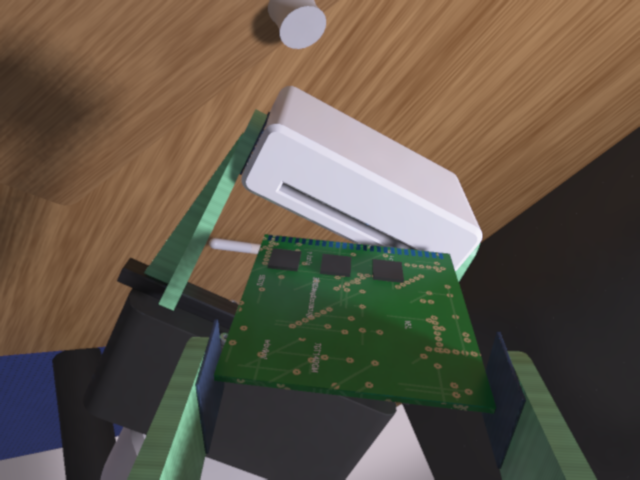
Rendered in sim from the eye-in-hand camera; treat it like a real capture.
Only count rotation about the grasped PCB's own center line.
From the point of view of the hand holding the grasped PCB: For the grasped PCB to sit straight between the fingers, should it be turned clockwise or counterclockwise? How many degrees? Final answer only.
counterclockwise, 3 degrees
